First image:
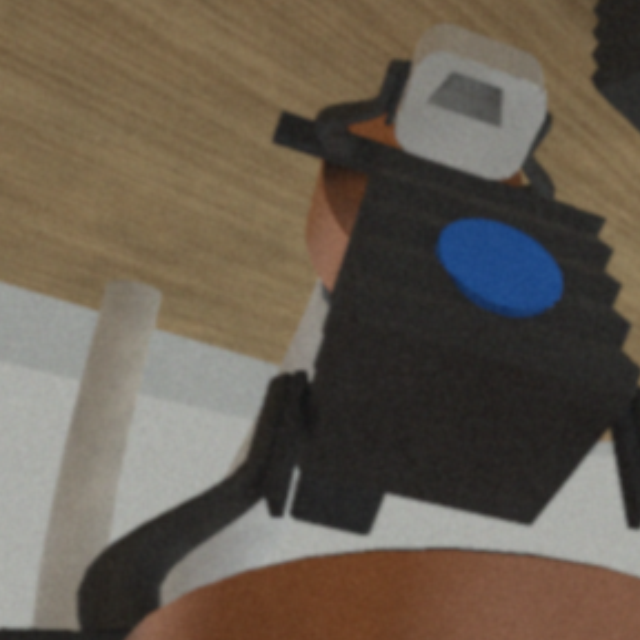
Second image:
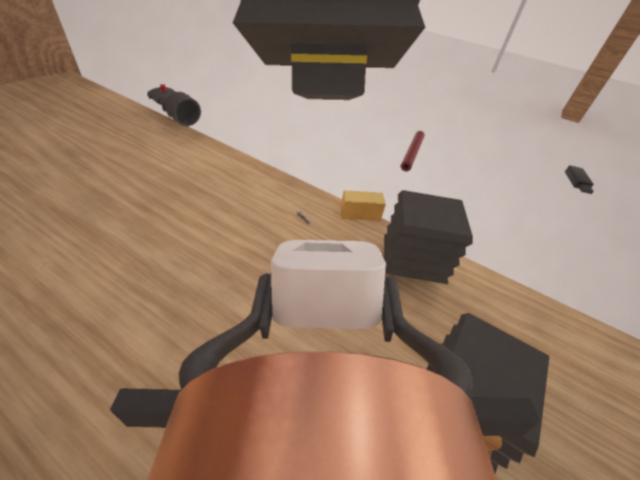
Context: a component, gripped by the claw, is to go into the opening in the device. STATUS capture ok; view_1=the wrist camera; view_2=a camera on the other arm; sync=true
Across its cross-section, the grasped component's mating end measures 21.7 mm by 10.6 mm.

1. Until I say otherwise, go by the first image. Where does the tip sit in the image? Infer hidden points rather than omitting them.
(461, 225)

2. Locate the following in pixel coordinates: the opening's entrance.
(470, 98)

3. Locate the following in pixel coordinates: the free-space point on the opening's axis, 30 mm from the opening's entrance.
(469, 152)

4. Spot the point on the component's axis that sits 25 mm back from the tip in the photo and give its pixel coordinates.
(459, 297)

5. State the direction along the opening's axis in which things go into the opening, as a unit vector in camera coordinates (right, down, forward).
[0.03, -0.64, 0.76]

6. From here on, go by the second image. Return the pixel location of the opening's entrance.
(323, 247)

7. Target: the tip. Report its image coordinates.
(328, 97)

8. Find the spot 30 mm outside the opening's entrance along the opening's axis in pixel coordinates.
(324, 165)

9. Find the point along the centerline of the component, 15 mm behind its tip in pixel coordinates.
(329, 43)

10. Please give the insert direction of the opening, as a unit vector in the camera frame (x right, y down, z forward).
[-0.02, 0.96, 0.27]

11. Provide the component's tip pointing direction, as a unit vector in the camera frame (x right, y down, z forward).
[-0.02, 0.96, 0.27]

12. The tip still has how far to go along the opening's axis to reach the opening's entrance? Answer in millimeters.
51.1 mm

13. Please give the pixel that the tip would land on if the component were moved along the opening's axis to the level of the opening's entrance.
(325, 252)

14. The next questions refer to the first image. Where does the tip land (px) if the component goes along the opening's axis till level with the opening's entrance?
(465, 119)

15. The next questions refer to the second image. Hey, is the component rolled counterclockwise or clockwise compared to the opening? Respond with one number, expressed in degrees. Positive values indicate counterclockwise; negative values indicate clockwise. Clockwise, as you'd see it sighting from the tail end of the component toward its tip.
0

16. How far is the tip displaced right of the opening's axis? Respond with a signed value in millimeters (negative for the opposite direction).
0.7

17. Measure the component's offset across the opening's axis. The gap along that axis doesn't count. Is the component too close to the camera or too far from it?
Too close
